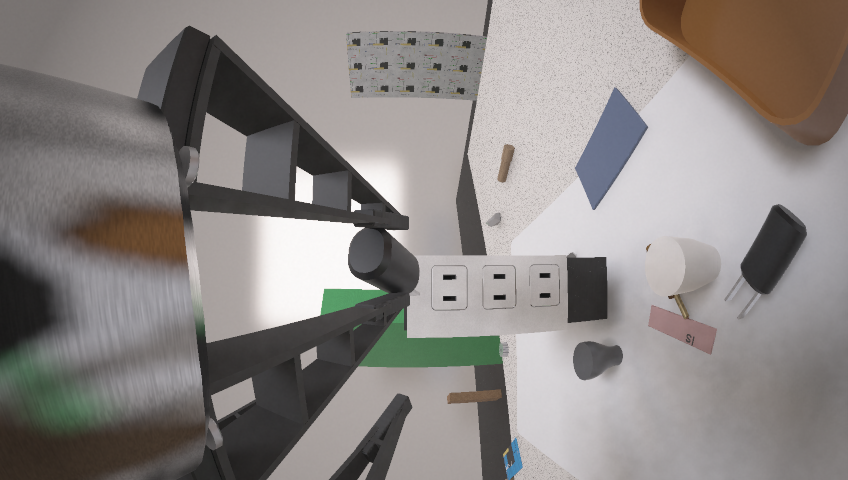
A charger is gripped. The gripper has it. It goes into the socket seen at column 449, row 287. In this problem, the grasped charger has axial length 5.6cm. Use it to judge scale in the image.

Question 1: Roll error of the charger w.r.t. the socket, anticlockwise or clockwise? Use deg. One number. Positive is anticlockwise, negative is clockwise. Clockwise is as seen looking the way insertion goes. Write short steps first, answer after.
Across its tip, its midline runs from (414, 296) to (414, 270)
Matched to the socket, that would run from (414, 296) to (415, 270)
So it's rolled about 2° anticlockwise
So: +2
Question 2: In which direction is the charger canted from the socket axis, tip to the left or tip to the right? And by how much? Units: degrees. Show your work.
Tip at (414, 283)
50 mm back along its center line: (373, 255)
If it were straight, that would be at (418, 282)
The difference has a component of 45.1 px to the left
At about 2.54 px/mm, that's 45.1 / 2.54 = 17.8 mm
Its rear end leans asin(17.8 / 50) = 21° that way, so its tip points to the right
So: Right, 21 degrees
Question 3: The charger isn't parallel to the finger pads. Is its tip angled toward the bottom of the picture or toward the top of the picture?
Down
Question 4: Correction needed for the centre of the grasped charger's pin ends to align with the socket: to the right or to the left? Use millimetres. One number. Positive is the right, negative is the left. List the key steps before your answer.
Tip at (414, 283), socket at (449, 287)
Gap along the axis ≈ 13.5 mm
Pushed straight in, it lands at (414, 283)
Its miss has a component of 35.6 px to the left
Scale that way ≈ 1.69 px/mm
Offset = 35.6 / 1.69 = 21.1 mm
So: +21.1
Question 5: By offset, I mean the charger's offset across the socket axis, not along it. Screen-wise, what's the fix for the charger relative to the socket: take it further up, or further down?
Take it further down on the screen.
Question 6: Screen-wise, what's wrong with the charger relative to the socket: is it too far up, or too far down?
It's too far up on the screen.
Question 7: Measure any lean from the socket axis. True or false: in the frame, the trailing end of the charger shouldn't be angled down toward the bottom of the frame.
False
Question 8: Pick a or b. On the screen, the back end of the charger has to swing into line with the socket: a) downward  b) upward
a
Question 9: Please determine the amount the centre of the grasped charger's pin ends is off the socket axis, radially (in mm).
21.2 mm
